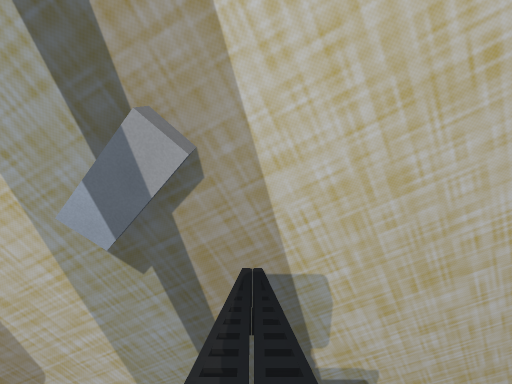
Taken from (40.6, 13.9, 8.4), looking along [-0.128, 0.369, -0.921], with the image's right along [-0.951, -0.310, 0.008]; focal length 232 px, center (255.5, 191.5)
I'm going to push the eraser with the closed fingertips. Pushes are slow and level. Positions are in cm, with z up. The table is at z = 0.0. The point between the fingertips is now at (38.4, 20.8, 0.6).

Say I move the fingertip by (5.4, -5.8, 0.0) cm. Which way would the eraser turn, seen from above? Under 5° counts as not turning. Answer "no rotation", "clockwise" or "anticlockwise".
anticlockwise

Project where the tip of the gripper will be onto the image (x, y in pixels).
(142, 98)

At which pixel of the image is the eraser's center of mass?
(126, 182)

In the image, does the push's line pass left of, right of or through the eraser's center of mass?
Right of it
